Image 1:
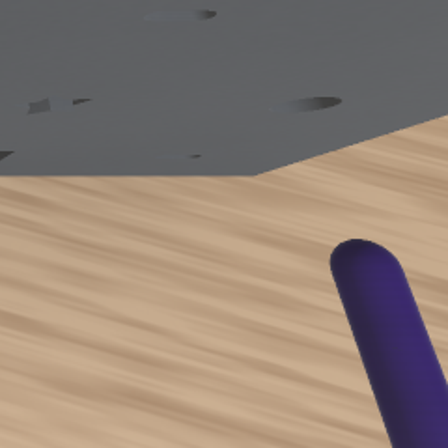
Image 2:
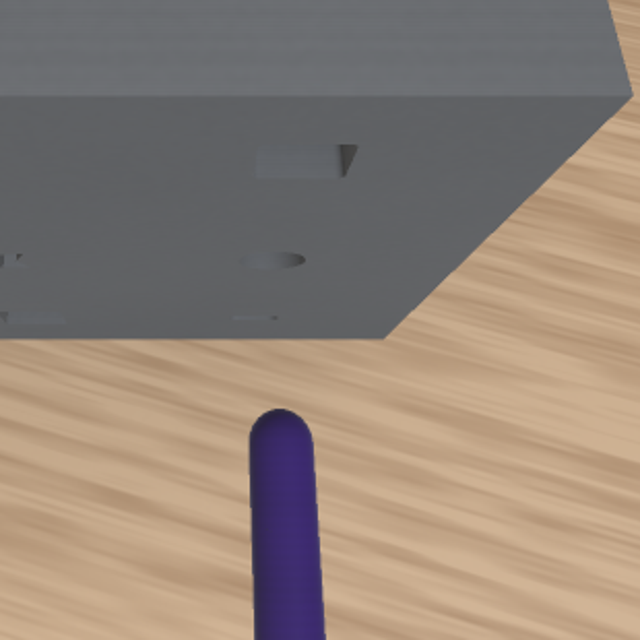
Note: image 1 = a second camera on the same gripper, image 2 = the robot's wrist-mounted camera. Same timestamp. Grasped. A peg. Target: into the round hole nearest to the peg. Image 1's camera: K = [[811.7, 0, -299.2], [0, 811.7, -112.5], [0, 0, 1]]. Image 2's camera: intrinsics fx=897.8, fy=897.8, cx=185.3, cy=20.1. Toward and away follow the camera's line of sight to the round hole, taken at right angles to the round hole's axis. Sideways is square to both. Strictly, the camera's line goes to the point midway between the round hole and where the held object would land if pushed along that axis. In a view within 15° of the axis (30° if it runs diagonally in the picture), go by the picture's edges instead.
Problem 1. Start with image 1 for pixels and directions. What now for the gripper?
It's lined up and straight, so push it straight in.
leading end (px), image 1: [354, 239]
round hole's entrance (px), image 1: [305, 105]
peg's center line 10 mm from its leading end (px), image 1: [403, 372]
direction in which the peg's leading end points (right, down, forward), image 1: [0.00, -0.87, 0.49]
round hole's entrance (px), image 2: [272, 260]
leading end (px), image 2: [279, 409]
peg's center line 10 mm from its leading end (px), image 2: [286, 556]
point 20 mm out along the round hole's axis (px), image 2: [284, 528]
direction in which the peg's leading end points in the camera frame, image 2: [0.00, -0.87, 0.49]
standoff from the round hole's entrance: 11.8 mm
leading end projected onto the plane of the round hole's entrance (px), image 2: [272, 260]
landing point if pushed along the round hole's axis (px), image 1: [305, 105]
